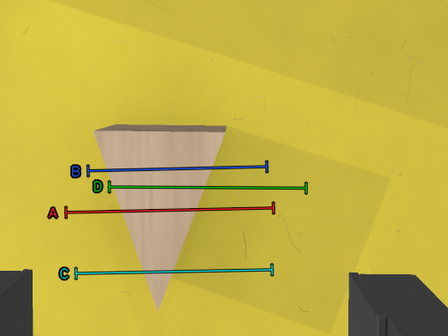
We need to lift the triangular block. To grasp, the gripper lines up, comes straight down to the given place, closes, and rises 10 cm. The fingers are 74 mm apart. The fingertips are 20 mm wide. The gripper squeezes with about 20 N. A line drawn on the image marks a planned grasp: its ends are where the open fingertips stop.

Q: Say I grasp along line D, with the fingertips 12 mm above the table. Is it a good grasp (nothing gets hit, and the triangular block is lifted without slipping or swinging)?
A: Yes
